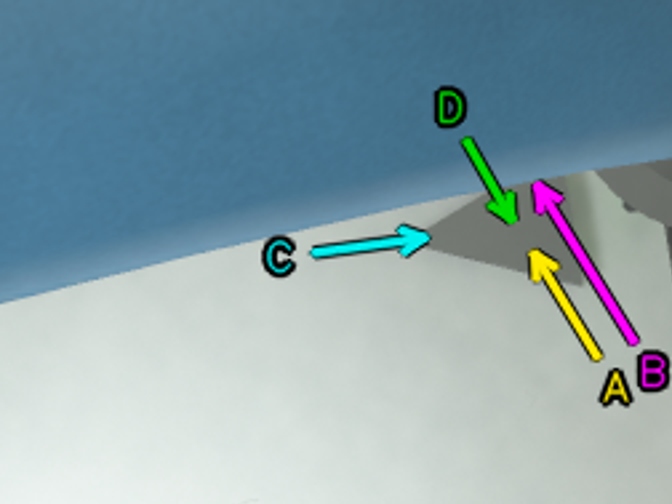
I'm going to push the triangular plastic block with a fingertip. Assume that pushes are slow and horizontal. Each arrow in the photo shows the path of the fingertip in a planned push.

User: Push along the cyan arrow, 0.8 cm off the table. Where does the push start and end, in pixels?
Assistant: From [315, 252] to [424, 237]

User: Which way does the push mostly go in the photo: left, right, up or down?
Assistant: right

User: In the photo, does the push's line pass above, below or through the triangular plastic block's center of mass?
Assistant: Through it

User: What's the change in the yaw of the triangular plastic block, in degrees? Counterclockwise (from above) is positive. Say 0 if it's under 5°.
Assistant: 0
